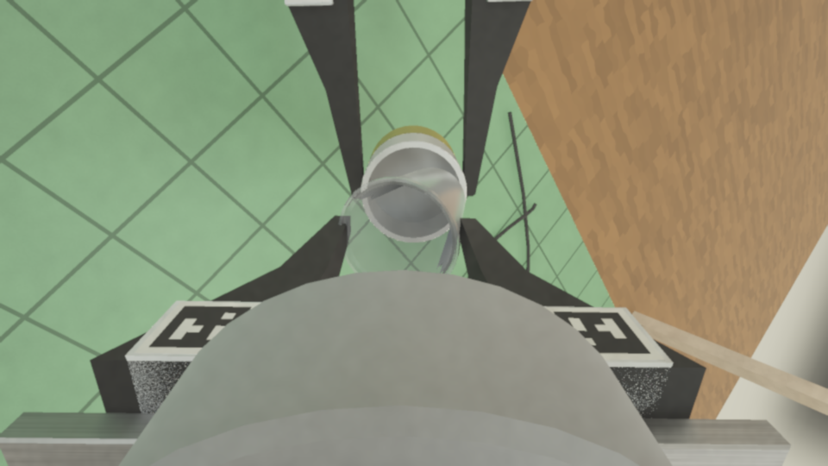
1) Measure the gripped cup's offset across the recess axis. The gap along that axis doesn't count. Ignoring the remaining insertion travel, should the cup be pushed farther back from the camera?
No.
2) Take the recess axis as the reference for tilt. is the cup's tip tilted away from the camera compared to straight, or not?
yes
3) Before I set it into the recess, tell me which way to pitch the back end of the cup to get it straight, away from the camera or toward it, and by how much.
Away from the camera by 3.2°
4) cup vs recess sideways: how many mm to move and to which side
8 mm, left
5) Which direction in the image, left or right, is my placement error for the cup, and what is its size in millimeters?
Right, 8 mm
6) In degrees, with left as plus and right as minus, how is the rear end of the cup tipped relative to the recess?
+17.0°
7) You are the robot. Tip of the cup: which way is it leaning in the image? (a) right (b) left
a
